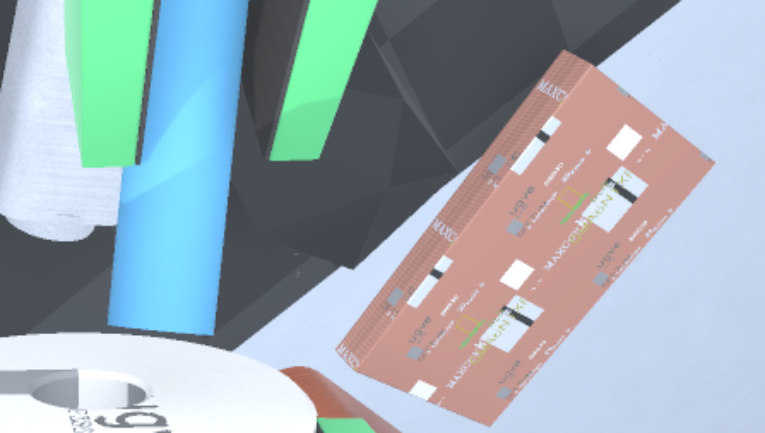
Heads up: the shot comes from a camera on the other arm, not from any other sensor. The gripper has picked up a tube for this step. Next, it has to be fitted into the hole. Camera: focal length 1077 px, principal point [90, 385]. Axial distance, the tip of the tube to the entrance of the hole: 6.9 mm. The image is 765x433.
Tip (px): [160, 329]
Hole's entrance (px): [90, 389]
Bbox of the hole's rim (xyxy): [32, 372, 147, 408]
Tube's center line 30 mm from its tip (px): [185, 78]
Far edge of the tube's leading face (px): [157, 328]
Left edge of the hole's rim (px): [33, 387]
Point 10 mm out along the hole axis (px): [91, 308]
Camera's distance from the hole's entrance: 13.0 cm
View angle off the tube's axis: 88.8°
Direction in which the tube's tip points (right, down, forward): [-0.10, 0.99, 0.08]
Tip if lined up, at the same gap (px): [91, 333]
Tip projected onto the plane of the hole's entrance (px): [158, 384]
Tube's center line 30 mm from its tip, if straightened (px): [170, 72]

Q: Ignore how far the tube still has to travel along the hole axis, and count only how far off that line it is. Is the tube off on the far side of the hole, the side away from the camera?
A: Yes

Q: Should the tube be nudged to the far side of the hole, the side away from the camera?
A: No

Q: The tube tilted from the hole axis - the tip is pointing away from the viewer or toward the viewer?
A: Toward

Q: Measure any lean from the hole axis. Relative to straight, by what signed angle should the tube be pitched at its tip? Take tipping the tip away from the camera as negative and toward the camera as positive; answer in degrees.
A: -13.7°

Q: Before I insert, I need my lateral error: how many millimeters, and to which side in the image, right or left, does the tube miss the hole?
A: 8.3 mm, right

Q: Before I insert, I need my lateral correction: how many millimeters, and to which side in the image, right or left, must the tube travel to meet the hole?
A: 8.3 mm, left
